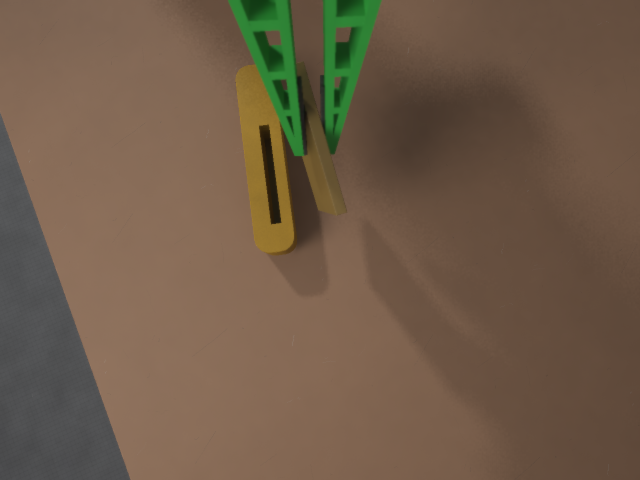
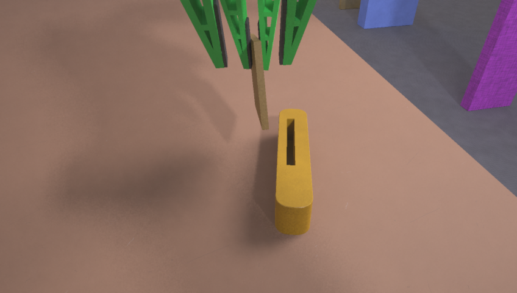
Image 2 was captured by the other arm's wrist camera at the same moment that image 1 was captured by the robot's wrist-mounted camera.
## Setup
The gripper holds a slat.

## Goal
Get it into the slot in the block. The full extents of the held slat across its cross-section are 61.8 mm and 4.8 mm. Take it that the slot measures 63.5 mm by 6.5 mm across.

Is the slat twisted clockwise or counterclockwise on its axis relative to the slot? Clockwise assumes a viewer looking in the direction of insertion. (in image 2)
Counterclockwise
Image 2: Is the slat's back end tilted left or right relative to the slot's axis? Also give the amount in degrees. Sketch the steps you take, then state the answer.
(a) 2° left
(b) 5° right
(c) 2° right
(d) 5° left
Leading end at [261, 116]
50 mm back along its center line: [254, 50]
If it were straight, that would be at [260, 54]
The difference has a component of 6.7 px left
At about 1.42 px/mm, that's 6.7 / 1.42 = 4.7 mm
Its back end leans asin(4.7 / 50) = 5° that way, so its leading end points right
=> d
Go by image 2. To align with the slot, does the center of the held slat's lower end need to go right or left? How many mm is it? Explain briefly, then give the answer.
Leading end at [261, 116], slot at [290, 139]
Gap along the axis ≈ 22.1 mm
Pushed straight in, it lands at [261, 139]
Its miss has a component of 29.1 px left
Scale that way ≈ 1.23 px/mm
Offset = 29.1 / 1.23 = 23.7 mm
=> 23.7 mm right
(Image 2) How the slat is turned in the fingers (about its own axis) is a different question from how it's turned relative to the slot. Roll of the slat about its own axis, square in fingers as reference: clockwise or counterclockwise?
Counterclockwise
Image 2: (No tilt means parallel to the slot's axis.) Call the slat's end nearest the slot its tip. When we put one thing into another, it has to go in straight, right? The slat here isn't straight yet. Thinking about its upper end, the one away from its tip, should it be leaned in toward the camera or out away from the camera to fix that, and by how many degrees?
In toward the camera, 14 degrees.
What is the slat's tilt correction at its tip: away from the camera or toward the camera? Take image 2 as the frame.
The tip needs 14° away from the camera.
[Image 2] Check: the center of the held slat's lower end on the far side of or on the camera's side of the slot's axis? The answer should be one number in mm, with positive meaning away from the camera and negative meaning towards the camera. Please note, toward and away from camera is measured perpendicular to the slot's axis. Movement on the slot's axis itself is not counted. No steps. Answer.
0.0
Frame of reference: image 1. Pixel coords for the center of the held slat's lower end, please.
[306, 156]
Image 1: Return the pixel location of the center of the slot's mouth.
[269, 173]
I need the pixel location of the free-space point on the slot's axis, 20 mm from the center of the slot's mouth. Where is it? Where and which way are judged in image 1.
[265, 163]
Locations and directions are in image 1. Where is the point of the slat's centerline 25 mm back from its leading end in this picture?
[311, 151]
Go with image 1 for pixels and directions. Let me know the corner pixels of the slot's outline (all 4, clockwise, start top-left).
[258, 125], [269, 124], [281, 223], [270, 224]
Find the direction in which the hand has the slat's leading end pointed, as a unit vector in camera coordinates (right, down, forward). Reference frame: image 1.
[-0.13, -0.12, 0.98]
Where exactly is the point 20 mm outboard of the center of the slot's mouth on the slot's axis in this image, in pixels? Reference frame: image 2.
[291, 119]
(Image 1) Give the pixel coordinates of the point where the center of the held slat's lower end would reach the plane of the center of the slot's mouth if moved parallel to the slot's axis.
[307, 168]
